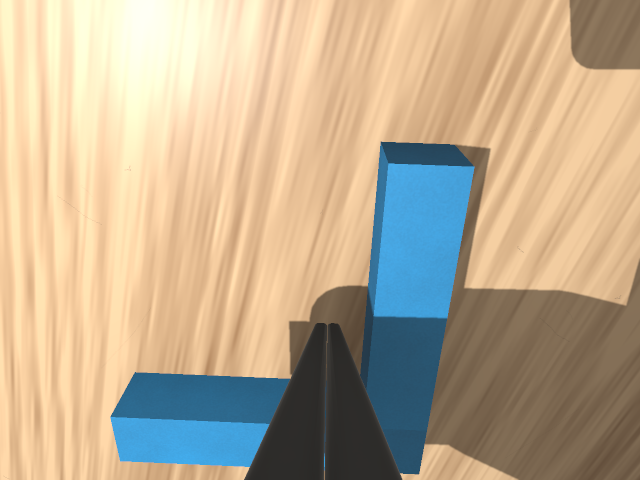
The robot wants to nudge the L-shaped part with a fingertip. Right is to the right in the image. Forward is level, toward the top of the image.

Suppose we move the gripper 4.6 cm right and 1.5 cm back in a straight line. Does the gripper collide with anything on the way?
Yes
